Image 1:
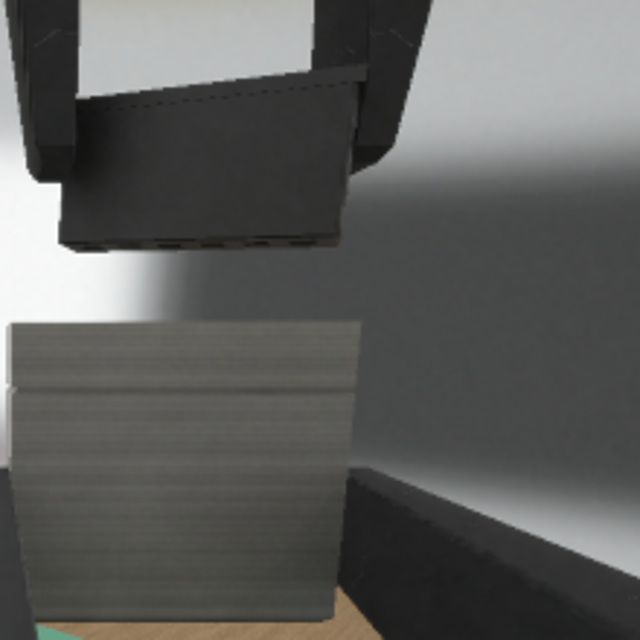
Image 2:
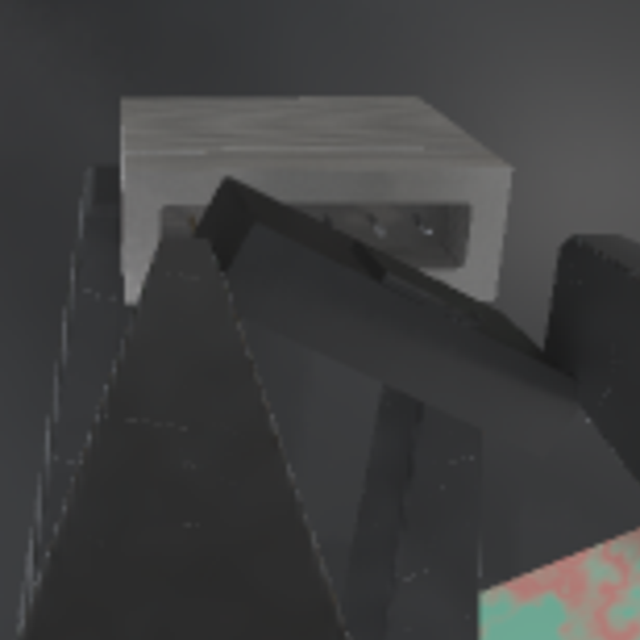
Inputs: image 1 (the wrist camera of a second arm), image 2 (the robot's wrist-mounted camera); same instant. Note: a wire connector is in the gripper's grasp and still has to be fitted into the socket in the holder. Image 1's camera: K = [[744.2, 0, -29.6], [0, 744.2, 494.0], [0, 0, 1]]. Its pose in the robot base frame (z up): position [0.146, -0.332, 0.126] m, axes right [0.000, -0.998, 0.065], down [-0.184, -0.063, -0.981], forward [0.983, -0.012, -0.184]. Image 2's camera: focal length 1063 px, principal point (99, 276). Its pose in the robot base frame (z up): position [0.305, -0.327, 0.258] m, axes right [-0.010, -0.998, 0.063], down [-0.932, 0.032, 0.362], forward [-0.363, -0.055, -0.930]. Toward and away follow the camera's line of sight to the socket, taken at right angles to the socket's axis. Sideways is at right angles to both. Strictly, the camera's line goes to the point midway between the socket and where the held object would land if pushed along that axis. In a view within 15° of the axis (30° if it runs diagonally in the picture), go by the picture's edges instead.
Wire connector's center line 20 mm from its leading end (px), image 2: (405, 344)
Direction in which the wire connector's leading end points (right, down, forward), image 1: [-0.06, 0.99, 0.16]
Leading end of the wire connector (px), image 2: (350, 276)

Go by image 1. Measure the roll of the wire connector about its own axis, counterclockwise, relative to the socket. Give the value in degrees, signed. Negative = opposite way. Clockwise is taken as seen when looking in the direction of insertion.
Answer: -28
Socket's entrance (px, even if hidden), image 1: (170, 323)

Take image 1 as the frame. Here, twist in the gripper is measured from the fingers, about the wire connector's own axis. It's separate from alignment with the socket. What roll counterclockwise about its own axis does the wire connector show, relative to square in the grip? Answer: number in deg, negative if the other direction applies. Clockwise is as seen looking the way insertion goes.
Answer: -28
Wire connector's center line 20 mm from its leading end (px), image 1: (206, 98)
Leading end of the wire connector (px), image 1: (191, 245)

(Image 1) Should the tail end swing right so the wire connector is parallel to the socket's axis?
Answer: No

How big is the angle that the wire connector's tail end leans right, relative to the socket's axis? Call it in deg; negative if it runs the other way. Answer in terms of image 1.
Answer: +3
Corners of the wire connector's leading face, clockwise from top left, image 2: (225, 173), (504, 312), (465, 370), (189, 237)
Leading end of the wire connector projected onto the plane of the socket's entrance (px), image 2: (331, 244)
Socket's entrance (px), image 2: (314, 237)
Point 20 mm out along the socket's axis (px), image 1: (176, 181)

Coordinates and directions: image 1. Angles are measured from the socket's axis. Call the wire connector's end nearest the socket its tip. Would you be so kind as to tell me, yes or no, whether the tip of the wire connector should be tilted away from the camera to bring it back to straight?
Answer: Yes

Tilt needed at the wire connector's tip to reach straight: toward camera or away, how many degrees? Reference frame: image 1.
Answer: Away, 2°
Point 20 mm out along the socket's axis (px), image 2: (348, 297)
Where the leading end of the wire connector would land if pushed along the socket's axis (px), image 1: (187, 323)
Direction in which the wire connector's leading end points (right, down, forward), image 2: [-0.06, -0.34, 0.94]

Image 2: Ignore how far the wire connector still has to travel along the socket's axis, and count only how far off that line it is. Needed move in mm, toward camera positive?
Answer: 2 mm

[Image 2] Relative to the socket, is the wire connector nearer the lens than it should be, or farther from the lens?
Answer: Farther
